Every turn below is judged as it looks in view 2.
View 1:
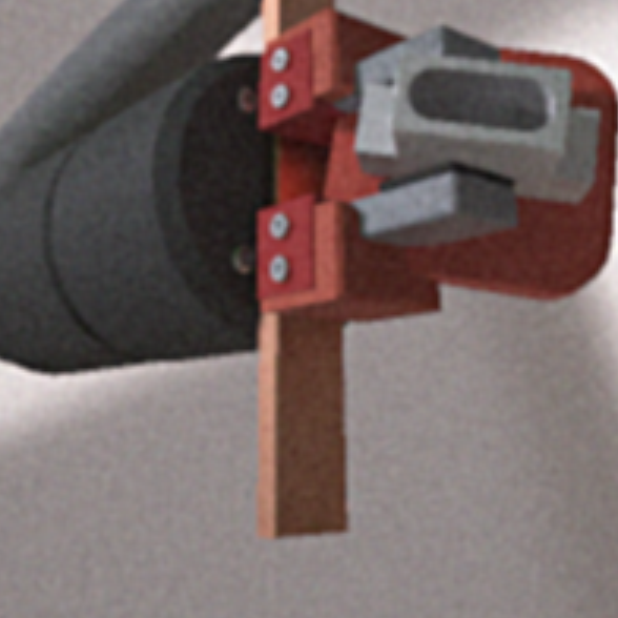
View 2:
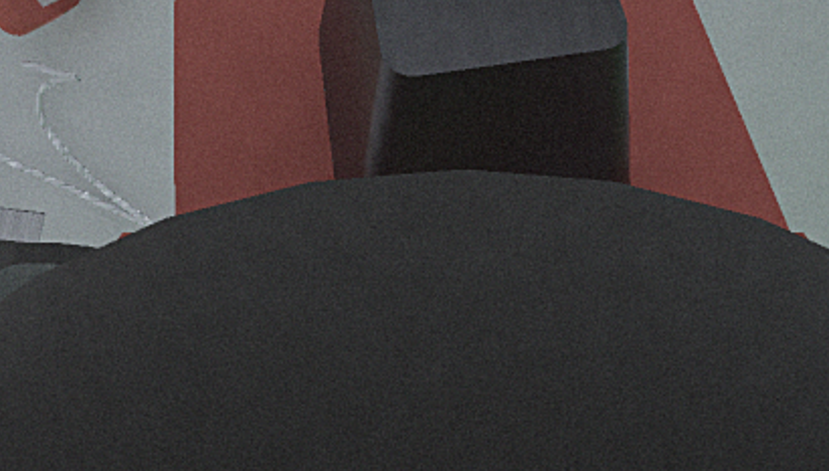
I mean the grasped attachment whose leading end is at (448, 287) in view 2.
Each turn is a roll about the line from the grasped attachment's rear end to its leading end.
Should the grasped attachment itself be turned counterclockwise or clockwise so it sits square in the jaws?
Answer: clockwise

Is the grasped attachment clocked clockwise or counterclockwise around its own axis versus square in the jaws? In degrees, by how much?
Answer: 11 degrees counterclockwise
